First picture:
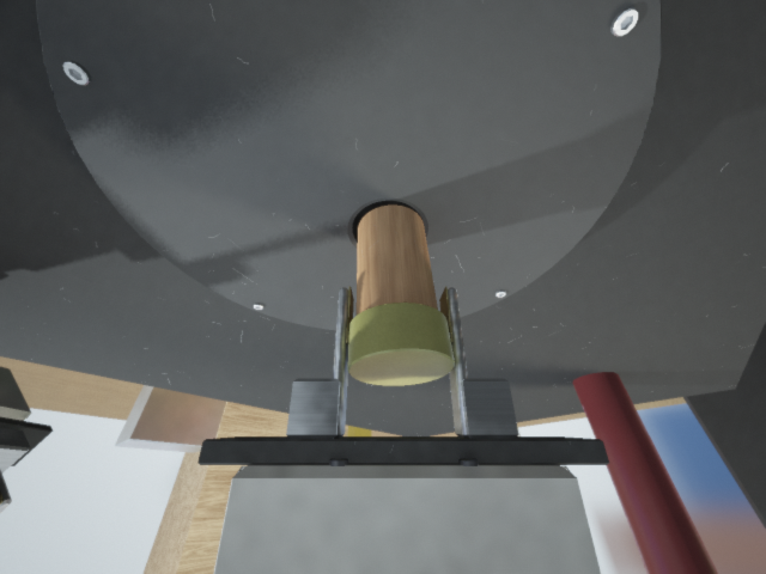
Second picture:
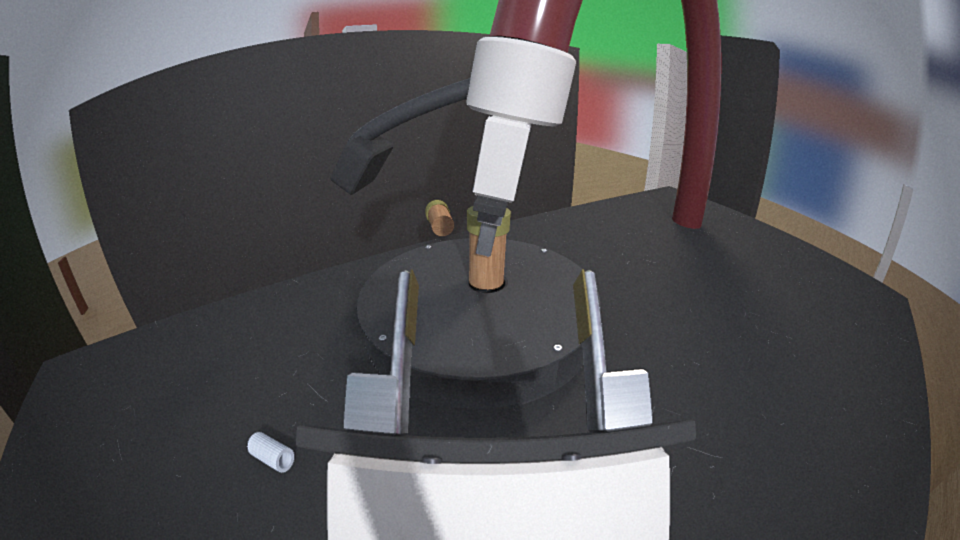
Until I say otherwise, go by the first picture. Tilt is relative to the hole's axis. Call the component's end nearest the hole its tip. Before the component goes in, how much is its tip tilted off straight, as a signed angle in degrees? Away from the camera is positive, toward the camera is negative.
-2°
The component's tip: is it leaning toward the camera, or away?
toward
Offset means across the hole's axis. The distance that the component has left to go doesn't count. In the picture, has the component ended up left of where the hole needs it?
No
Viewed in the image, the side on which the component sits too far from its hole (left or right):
Right
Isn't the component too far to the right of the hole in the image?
Yes
